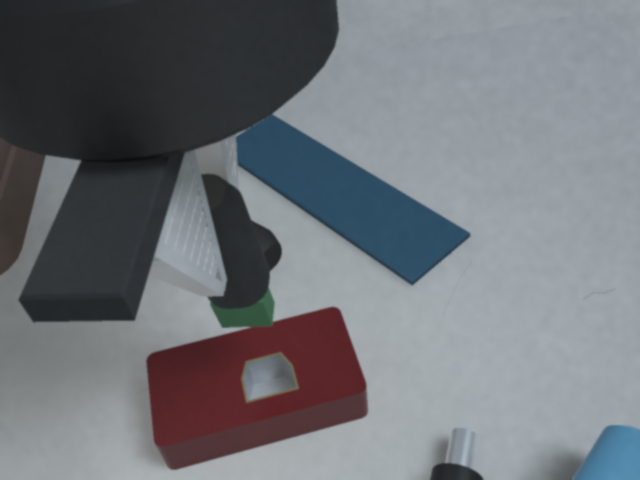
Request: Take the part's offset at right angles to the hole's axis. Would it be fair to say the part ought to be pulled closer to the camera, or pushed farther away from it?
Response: pulled

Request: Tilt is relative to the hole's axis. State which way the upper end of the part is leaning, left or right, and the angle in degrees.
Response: Left, 5 degrees

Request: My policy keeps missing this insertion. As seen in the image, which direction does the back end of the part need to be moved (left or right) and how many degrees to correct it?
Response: Right, 5 degrees

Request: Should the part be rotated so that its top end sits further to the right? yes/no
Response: yes

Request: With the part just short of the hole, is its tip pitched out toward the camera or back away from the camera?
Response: Back away from the camera

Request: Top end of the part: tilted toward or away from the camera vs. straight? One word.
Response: toward

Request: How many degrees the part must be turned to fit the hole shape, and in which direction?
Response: 18° counterclockwise

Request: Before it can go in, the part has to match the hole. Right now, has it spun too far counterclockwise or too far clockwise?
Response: clockwise

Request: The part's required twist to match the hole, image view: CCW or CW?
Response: CCW
